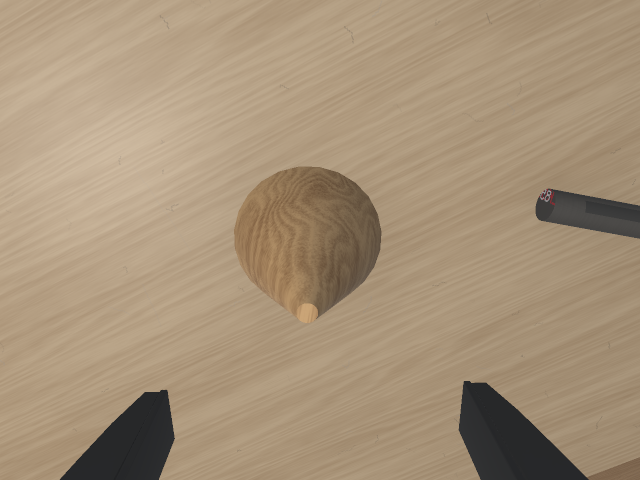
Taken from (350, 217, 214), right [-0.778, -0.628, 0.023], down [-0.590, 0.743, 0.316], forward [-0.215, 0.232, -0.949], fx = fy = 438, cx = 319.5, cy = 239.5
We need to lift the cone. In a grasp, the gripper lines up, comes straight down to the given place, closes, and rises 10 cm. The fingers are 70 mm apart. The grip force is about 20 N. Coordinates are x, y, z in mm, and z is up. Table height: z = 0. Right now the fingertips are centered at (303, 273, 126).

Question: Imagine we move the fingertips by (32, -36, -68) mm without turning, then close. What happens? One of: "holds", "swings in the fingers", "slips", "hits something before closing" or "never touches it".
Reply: never touches it

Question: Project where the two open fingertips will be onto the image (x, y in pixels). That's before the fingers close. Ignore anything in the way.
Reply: (208, 170) and (405, 166)

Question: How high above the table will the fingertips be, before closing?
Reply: 58 mm
